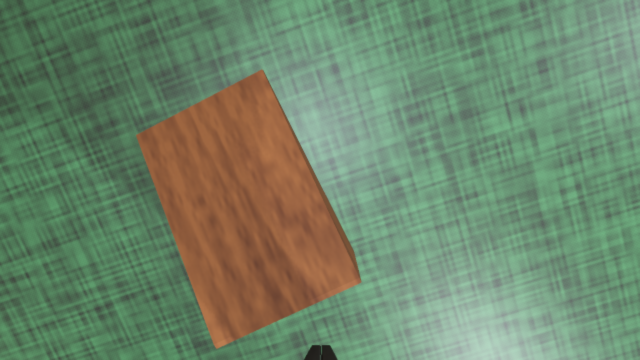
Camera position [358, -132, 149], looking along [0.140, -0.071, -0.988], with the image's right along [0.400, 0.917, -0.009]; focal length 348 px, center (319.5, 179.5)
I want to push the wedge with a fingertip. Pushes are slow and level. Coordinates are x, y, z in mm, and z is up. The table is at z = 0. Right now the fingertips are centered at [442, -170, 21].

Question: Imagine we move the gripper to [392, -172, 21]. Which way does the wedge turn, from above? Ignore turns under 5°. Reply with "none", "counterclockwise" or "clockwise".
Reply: none

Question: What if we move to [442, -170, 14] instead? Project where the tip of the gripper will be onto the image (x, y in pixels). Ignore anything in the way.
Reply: [321, 345]
